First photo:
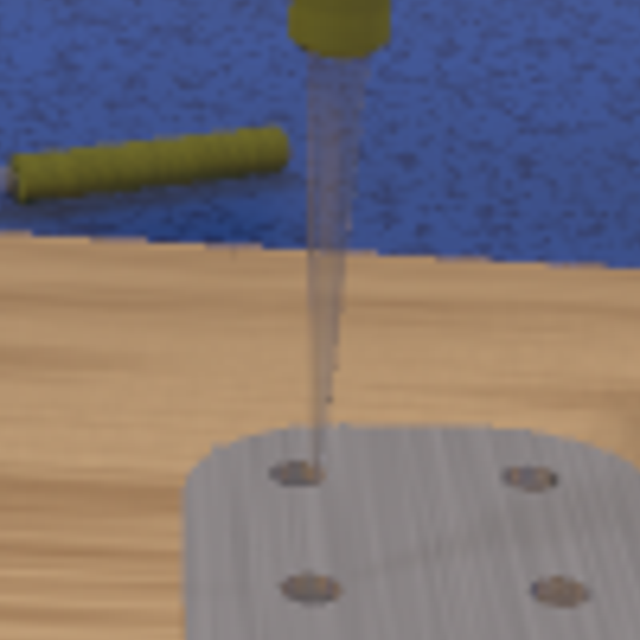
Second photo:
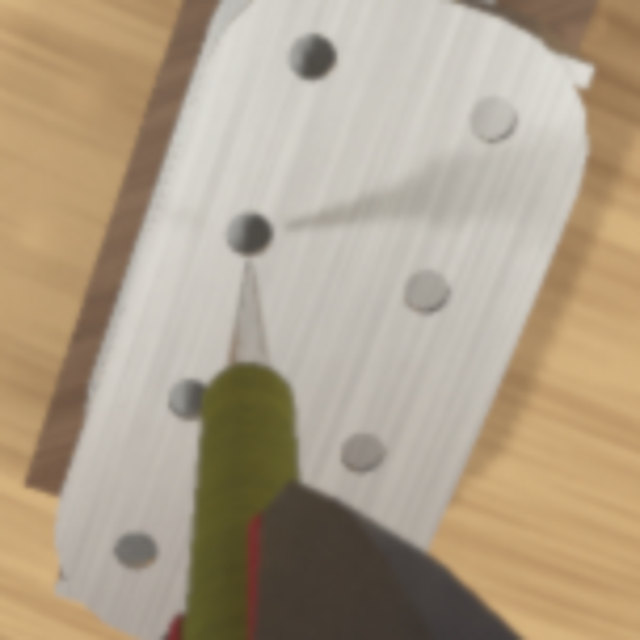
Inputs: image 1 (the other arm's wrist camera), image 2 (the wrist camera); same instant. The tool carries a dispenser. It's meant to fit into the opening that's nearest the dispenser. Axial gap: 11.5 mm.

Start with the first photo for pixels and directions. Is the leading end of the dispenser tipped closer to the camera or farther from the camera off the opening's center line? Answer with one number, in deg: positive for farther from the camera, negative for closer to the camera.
0.0

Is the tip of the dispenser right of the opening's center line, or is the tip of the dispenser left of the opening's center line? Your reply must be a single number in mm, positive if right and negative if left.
0.0
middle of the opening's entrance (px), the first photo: (310,589)
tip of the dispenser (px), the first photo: (316,484)
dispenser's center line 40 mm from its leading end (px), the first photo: (336,87)
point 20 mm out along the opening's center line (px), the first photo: (320,405)
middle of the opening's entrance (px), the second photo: (249,234)
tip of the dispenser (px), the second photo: (249,261)
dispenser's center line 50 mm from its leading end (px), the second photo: (248,428)
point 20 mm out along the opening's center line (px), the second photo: (249,283)
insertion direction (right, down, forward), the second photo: [0.00, -0.21, 0.98]
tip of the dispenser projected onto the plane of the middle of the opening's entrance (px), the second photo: (249,234)
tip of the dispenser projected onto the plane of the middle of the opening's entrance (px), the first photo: (310,589)
